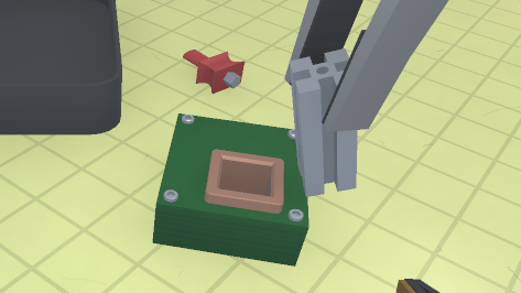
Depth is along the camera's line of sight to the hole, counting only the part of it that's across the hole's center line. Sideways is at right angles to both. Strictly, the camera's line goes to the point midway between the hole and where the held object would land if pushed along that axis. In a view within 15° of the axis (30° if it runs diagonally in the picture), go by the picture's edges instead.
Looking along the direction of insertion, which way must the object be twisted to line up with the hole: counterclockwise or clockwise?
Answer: clockwise
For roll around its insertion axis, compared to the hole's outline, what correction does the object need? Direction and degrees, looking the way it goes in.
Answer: Clockwise 10°
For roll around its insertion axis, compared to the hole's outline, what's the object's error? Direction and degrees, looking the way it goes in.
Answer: Counterclockwise 10°
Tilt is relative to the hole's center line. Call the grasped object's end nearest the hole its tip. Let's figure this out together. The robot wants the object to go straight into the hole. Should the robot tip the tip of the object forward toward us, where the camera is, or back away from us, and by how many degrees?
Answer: Forward toward us, 11 degrees.
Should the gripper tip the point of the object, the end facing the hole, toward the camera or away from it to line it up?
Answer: Toward the camera
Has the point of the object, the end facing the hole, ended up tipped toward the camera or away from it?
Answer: Away from it
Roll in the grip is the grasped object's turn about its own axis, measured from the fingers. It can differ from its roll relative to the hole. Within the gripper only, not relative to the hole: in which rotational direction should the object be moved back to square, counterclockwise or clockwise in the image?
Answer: Counterclockwise
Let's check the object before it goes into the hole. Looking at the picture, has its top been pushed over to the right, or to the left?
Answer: Left
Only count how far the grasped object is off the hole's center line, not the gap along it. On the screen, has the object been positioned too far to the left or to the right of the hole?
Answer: It has been positioned too far to the right.
